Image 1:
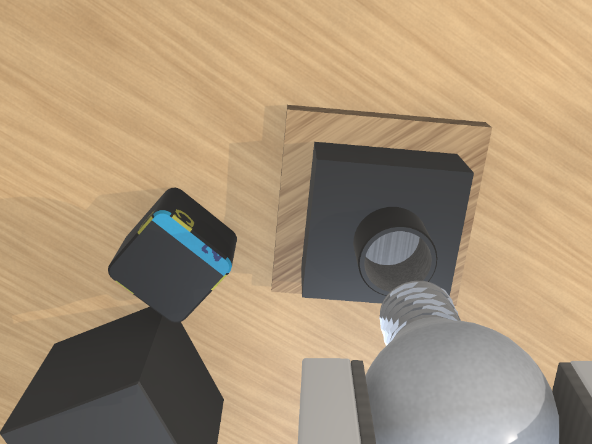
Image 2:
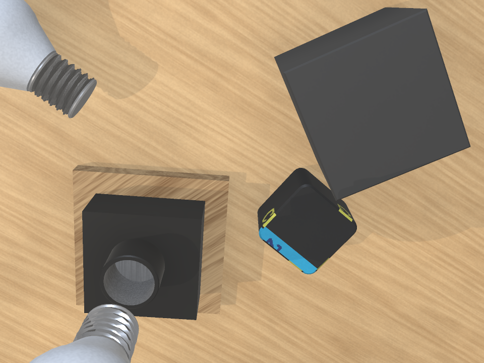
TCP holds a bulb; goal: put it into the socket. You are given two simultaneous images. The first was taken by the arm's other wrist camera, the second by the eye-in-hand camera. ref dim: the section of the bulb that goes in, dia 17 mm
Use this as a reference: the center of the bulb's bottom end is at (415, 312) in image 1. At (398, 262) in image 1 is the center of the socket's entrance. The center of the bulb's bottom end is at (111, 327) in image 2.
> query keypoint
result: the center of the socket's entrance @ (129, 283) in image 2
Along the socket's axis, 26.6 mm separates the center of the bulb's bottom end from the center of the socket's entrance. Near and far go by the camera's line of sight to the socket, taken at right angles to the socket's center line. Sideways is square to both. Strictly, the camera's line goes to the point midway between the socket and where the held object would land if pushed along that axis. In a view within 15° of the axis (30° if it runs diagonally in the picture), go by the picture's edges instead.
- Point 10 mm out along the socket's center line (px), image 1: (404, 279)
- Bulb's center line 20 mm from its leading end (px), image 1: (433, 362)
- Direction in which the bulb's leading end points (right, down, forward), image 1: [-0.01, -0.37, 0.93]
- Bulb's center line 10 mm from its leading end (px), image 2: (103, 347)
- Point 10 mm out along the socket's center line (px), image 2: (123, 298)
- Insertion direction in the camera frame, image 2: [0.00, -0.32, 0.95]
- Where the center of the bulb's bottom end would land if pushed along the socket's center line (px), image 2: (129, 283)
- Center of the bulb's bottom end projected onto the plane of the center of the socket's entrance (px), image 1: (397, 262)
